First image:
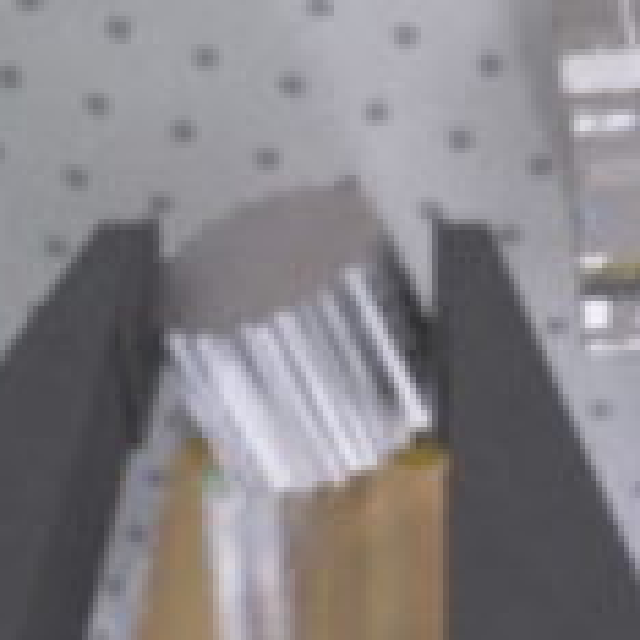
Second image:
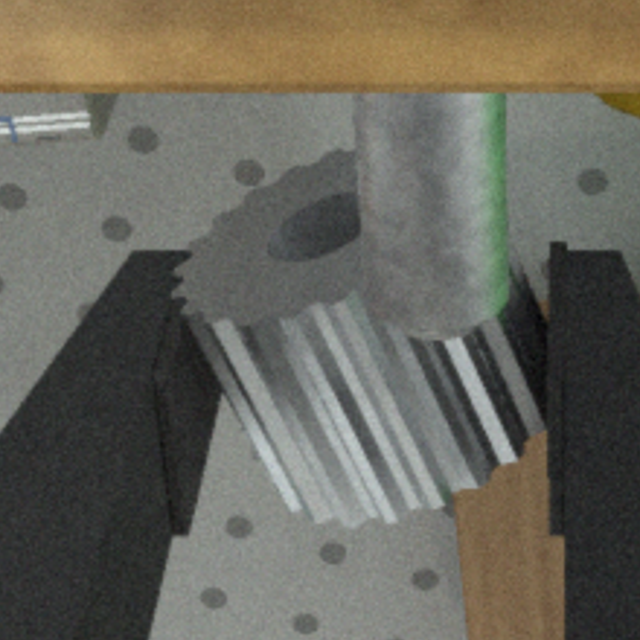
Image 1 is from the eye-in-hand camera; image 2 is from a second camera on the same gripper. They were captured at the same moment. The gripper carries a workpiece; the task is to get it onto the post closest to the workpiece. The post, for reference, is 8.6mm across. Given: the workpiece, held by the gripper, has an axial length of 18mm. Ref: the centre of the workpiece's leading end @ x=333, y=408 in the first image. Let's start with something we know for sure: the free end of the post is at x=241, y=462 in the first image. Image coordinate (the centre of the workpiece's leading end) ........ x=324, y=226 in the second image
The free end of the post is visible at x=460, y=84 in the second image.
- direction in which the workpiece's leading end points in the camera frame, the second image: [-0.34, -0.78, -0.52]
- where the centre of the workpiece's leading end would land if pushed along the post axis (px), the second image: x=315, y=108
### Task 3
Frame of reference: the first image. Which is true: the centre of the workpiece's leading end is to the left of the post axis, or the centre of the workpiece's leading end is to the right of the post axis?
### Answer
right
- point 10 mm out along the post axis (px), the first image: x=235, y=382
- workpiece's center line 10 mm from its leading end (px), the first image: x=293, y=328
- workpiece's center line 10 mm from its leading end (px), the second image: x=377, y=336
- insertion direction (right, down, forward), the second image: [0.00, -0.83, -0.56]
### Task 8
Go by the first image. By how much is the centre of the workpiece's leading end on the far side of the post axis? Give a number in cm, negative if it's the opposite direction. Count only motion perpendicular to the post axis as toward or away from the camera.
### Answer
-0.47
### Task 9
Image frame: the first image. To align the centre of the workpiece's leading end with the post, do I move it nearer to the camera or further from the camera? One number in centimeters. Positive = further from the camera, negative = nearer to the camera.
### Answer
0.47
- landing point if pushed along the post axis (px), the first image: x=337, y=484
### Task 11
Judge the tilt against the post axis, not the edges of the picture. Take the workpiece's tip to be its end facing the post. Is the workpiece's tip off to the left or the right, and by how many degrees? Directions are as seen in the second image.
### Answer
The left, 20°
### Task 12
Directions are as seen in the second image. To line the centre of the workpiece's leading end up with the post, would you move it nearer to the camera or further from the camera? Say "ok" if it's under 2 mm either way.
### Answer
further
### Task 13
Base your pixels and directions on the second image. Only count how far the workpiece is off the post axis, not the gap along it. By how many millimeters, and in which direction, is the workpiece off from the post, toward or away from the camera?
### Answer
2.7 mm toward the camera
